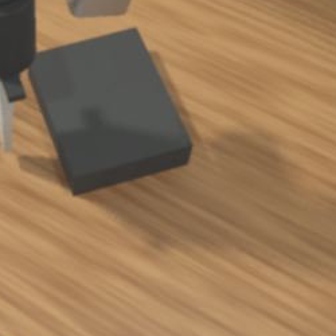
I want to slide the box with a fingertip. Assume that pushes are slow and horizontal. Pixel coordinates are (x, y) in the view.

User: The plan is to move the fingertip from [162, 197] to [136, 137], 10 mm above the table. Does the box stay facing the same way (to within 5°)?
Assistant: No.
